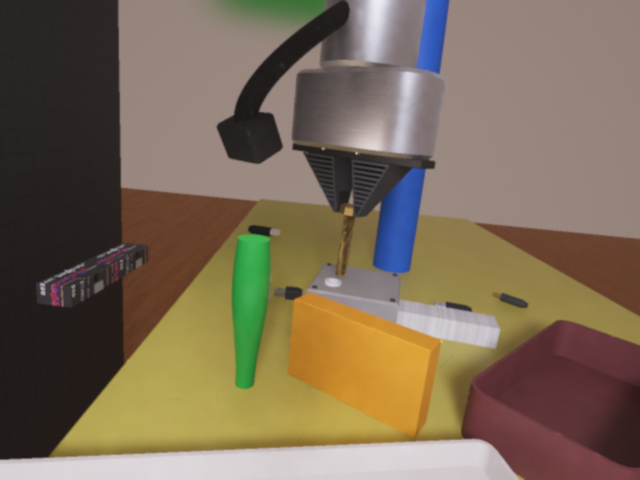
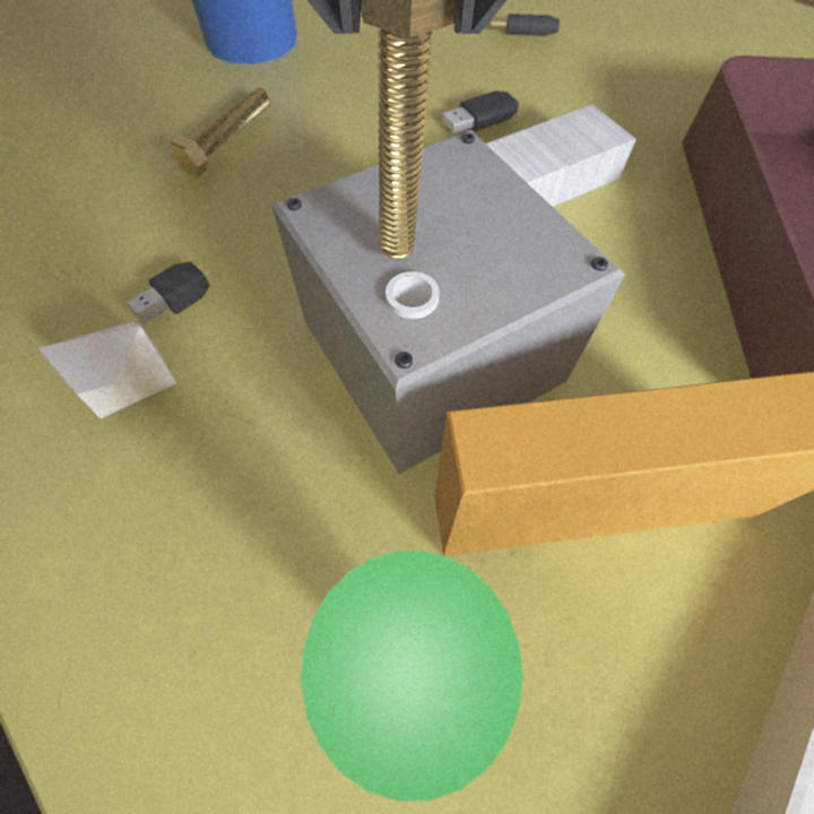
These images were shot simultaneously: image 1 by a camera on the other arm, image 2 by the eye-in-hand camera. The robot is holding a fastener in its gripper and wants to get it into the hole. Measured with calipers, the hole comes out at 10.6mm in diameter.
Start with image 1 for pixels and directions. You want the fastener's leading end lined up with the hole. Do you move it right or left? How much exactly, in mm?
left, 6 mm
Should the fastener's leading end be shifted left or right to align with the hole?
left
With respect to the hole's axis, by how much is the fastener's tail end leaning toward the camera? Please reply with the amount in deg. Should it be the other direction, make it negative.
+2
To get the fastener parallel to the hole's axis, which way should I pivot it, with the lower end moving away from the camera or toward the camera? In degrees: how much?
toward, 2°
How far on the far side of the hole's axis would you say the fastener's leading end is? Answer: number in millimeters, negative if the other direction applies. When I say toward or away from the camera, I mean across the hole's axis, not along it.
+14
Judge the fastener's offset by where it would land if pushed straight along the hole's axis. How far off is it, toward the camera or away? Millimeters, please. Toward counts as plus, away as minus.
-14 mm
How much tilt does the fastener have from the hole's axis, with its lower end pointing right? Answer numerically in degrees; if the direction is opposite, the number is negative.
-2
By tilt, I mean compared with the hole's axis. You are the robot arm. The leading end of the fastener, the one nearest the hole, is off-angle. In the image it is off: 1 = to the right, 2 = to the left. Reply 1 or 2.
2
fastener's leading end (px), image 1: (340, 274)
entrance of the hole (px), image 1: (333, 281)
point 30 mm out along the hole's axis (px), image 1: (337, 246)
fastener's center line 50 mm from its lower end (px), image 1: (349, 219)
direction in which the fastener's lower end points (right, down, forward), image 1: [-0.14, 0.95, 0.28]
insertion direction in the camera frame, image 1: [-0.10, 0.96, 0.24]
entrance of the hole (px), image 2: (412, 291)
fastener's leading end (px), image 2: (396, 246)
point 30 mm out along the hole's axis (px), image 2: (413, 193)
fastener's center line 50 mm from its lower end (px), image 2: (404, 40)
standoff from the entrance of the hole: 2 mm
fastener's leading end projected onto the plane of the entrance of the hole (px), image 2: (396, 250)
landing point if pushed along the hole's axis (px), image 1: (340, 276)
